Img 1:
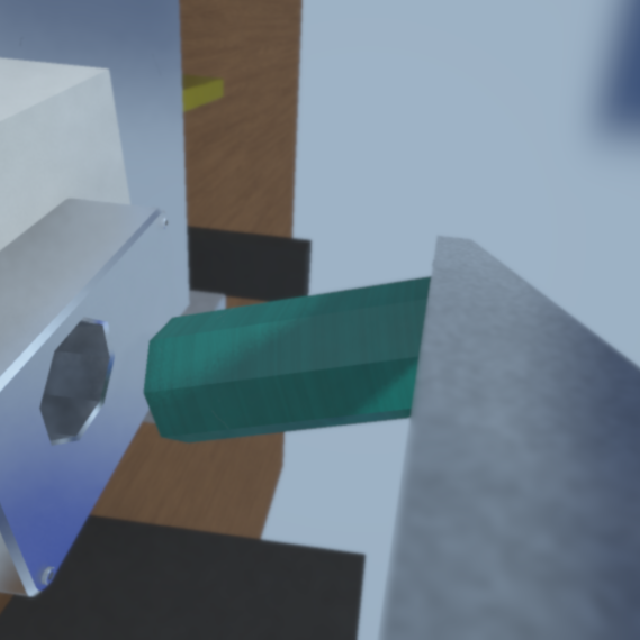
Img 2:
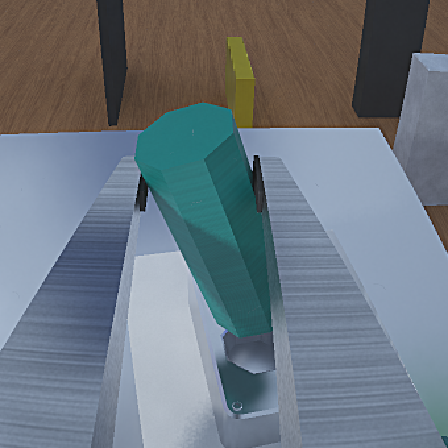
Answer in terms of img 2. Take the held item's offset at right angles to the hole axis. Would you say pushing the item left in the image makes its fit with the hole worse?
Yes
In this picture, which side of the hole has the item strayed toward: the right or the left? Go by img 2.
It has strayed toward the left.
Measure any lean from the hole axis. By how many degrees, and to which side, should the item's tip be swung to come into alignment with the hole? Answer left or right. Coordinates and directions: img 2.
17.4 degrees, left
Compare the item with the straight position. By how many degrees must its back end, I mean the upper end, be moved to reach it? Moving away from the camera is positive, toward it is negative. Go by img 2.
+5.7°
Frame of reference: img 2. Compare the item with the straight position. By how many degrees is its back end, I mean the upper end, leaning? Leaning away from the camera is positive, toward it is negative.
-5.7°
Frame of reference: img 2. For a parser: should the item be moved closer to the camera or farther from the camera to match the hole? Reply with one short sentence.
It should be moved farther from the camera.
